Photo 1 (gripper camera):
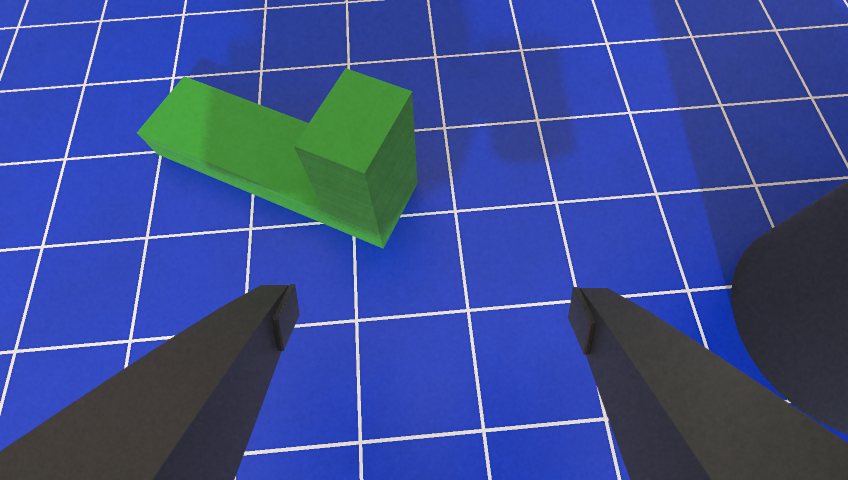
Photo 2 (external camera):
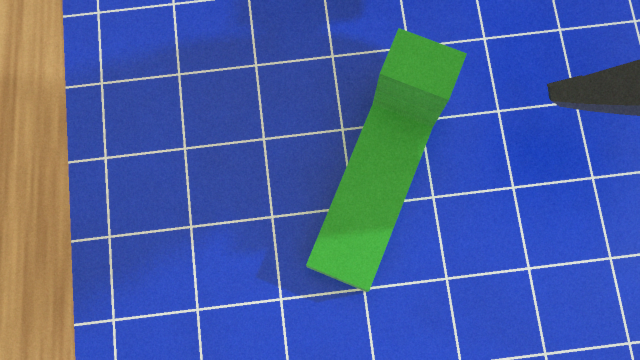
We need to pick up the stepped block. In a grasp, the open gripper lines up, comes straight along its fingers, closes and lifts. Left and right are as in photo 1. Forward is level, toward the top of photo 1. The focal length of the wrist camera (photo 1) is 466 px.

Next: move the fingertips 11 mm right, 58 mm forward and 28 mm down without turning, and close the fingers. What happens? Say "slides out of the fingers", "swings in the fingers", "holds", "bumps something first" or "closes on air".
bumps something first
